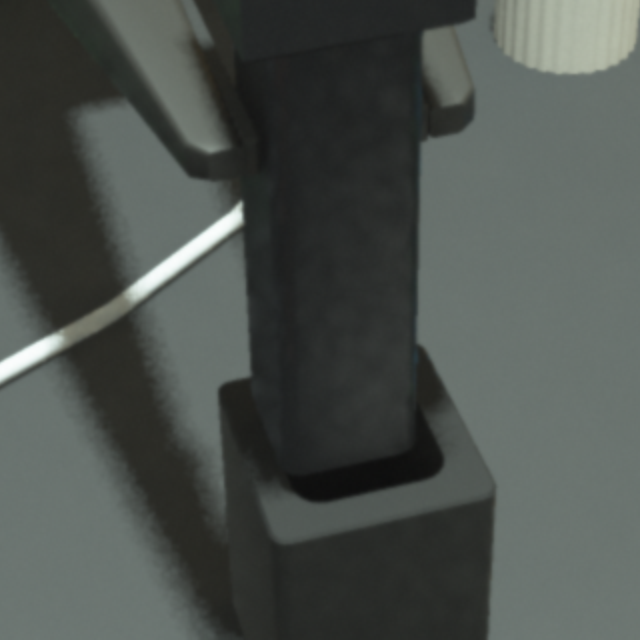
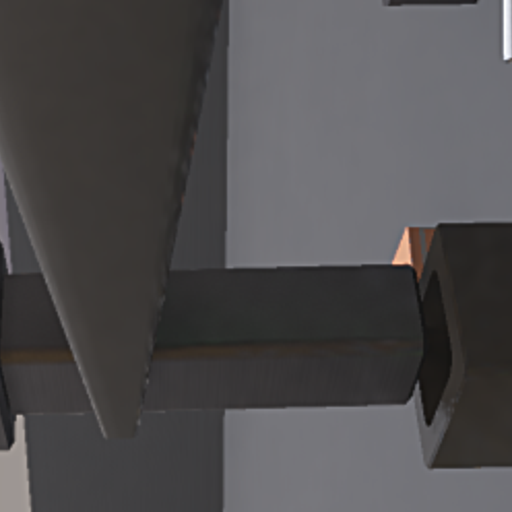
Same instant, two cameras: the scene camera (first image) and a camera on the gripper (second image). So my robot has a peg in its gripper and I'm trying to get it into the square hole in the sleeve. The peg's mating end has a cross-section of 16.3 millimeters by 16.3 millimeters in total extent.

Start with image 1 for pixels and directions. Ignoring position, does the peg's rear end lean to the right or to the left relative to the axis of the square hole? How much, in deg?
0°

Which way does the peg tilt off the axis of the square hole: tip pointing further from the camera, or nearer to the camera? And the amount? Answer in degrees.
0°
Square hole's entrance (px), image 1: (351, 435)
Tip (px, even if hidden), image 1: (331, 420)
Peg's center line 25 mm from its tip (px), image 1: (328, 259)
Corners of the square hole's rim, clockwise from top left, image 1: (256, 398), (399, 366), (453, 474), (299, 509)
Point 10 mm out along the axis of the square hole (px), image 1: (350, 374)
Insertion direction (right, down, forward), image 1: [0.07, 0.82, 0.57]
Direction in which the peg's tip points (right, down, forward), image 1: [0.07, 0.82, 0.57]
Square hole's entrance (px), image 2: (431, 349)
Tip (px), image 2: (412, 335)
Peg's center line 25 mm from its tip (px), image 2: (245, 339)
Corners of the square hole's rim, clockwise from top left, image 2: (435, 259), (454, 364), (426, 435), (410, 337)
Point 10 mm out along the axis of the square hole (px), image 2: (363, 351)
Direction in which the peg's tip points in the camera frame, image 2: [1.00, -0.03, 0.01]
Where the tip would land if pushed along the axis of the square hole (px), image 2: (429, 335)
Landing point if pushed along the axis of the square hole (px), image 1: (332, 435)
